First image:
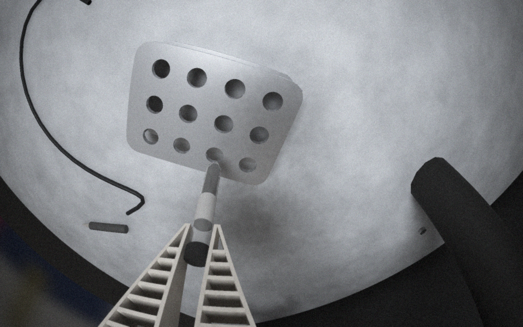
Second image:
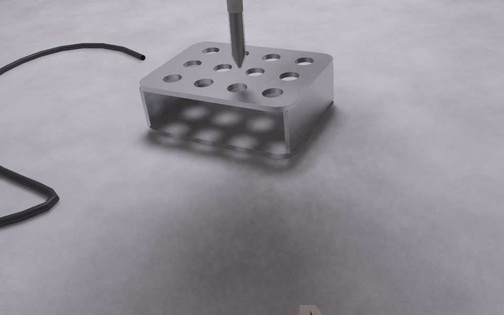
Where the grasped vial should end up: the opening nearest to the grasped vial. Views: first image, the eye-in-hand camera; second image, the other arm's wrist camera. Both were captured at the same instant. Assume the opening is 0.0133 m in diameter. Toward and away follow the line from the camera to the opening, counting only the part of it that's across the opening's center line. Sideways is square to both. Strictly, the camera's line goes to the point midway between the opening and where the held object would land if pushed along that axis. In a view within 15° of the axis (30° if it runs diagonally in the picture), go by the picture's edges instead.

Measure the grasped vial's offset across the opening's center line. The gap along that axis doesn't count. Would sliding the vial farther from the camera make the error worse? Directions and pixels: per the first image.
No
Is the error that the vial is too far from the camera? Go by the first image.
No
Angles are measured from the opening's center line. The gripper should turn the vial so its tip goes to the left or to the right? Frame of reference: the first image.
So the tip goes to the right.
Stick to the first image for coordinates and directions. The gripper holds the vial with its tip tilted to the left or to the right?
The tip is tilted to the left.
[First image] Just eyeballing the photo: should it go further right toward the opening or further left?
It should go further left.
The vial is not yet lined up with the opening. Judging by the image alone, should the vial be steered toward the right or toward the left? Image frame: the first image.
Toward the left
